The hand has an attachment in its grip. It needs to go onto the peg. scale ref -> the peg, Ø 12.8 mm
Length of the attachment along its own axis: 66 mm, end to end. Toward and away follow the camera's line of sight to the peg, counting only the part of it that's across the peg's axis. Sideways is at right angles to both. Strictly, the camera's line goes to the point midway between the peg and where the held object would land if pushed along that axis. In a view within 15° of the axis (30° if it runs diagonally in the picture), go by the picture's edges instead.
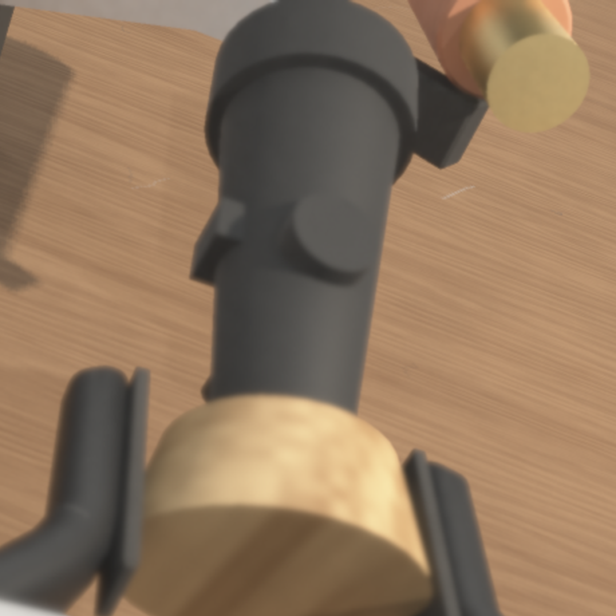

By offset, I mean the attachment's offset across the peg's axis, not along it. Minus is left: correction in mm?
23.6 mm

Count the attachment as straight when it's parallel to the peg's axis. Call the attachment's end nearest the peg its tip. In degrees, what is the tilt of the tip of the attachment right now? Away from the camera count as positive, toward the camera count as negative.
-14.6°

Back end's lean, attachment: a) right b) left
b

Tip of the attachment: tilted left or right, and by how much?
Right by 16.5°

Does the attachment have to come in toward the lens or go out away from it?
out
